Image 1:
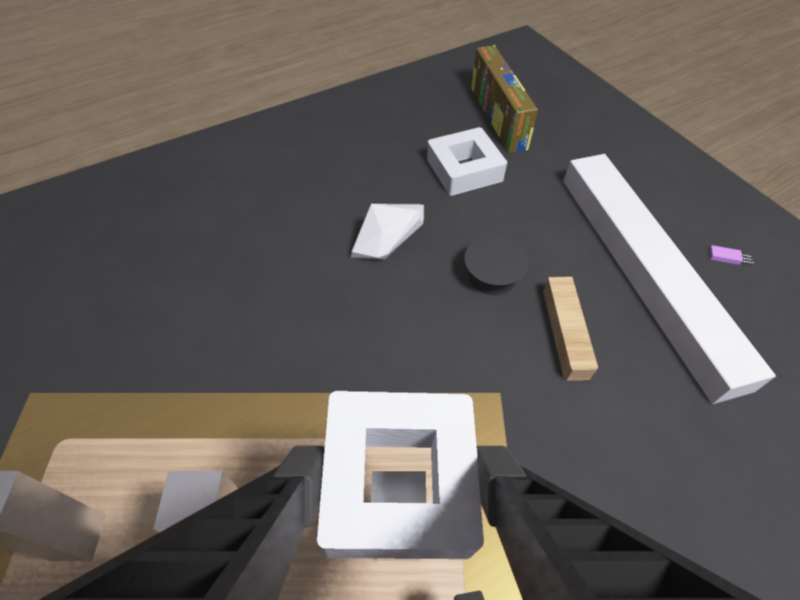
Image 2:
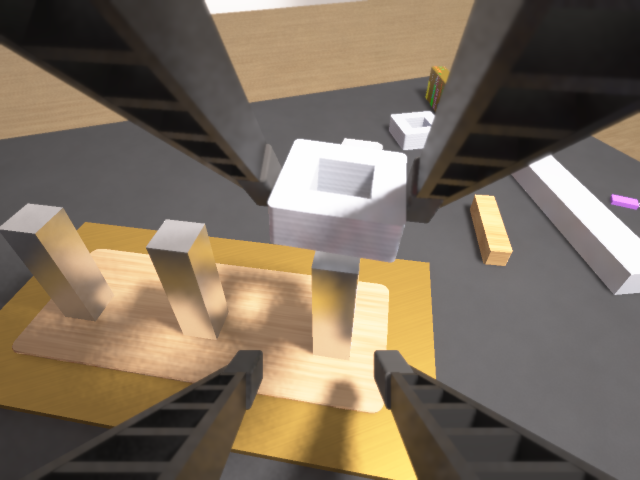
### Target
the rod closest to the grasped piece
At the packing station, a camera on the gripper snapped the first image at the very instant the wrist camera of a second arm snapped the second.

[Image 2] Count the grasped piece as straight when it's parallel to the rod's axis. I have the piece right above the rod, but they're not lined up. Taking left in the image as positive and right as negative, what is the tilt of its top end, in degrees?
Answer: -3°

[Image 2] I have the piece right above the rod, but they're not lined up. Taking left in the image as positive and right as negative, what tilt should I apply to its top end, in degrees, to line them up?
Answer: 3°

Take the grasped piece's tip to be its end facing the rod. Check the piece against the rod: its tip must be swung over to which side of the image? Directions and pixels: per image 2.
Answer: Right
